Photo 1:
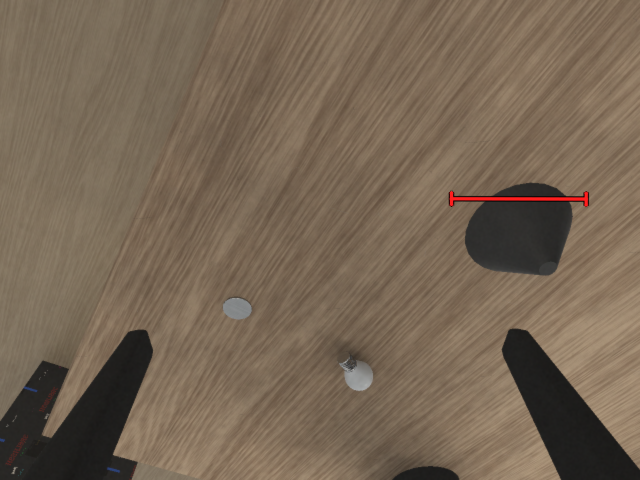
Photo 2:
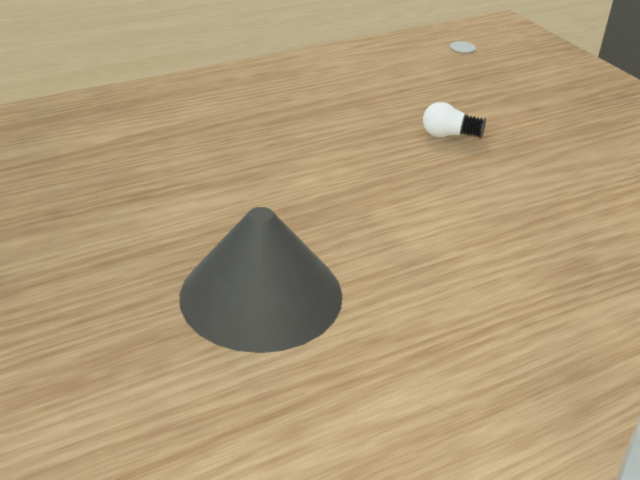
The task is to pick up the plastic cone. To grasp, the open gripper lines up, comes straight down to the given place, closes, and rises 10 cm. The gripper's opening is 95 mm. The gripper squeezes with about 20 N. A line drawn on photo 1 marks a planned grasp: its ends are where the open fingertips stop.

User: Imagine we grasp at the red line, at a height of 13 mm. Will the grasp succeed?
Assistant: No
